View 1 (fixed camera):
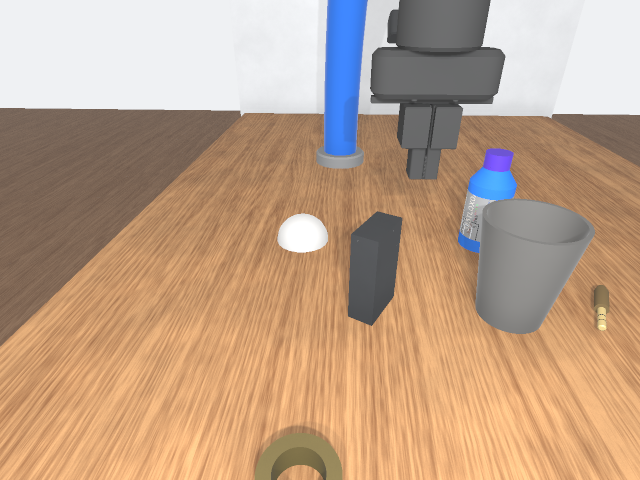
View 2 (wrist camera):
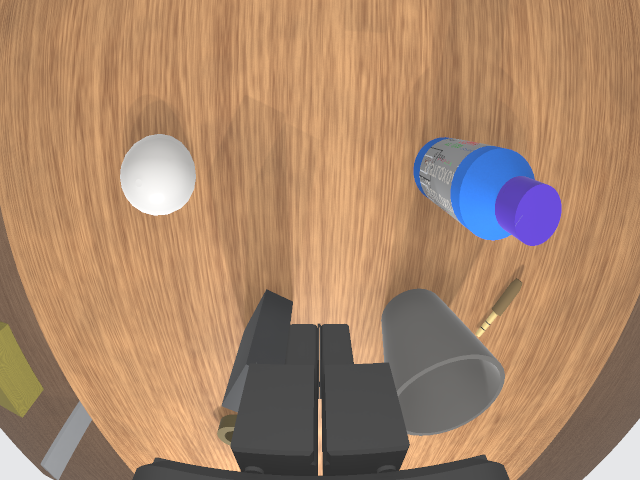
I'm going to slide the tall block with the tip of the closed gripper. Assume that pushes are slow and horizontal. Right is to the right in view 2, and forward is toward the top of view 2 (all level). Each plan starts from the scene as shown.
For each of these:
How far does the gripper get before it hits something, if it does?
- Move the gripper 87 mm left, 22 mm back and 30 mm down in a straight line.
All the way
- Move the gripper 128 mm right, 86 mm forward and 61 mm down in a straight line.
About 76 mm
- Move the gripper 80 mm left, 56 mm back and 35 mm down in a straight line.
About 65 mm
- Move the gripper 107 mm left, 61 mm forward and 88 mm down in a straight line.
About 141 mm
